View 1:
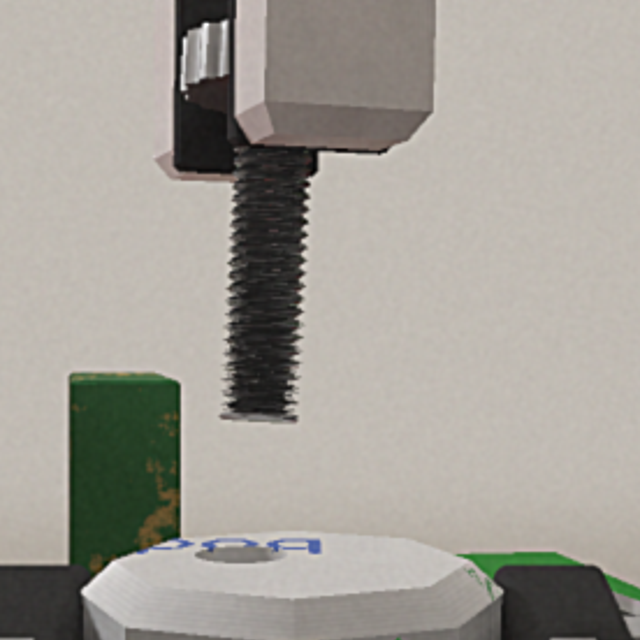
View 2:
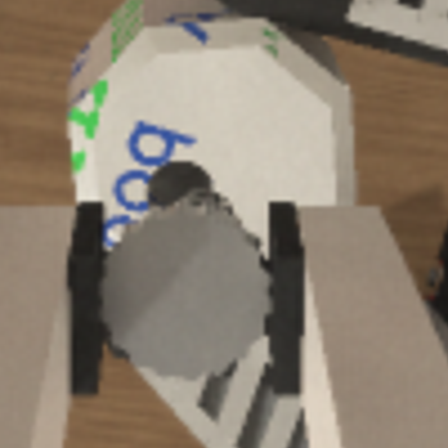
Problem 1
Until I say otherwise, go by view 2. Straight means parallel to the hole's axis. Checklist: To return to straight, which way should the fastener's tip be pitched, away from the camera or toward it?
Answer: The tip should be pitched 5.8° toward the camera.
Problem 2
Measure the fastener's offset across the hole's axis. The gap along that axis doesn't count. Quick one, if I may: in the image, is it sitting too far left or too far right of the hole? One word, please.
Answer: right
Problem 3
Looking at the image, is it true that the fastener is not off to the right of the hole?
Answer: No
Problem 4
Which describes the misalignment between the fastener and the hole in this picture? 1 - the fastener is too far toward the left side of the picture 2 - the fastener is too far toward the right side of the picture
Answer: 2
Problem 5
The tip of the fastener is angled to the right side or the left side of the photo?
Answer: It is angled to the right side.
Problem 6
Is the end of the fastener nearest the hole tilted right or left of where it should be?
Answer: right
